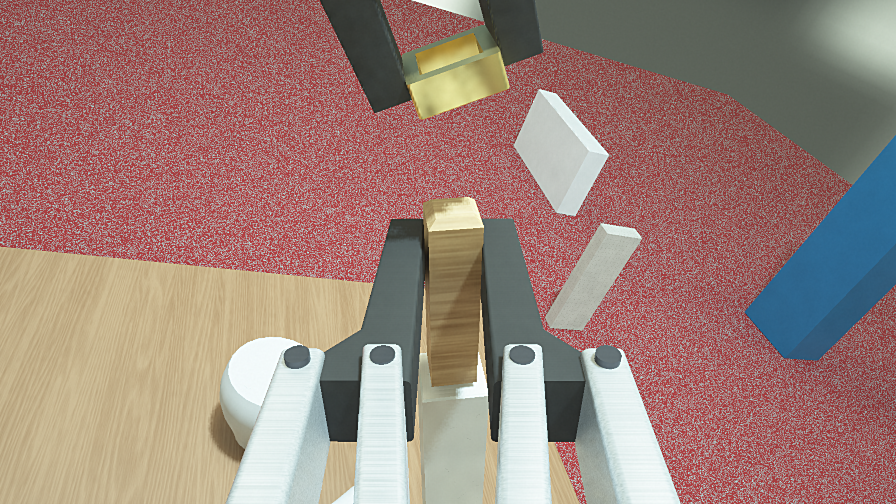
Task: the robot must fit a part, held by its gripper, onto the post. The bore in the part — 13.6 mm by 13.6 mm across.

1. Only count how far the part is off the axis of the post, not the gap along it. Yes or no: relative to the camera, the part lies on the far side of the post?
Yes

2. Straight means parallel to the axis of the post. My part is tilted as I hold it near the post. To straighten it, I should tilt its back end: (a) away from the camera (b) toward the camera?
a

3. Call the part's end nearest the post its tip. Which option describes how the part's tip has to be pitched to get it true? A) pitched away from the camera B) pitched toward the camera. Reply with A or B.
B

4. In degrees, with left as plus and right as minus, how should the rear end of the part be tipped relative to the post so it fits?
-18°

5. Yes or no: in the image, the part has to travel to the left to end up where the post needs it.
Yes
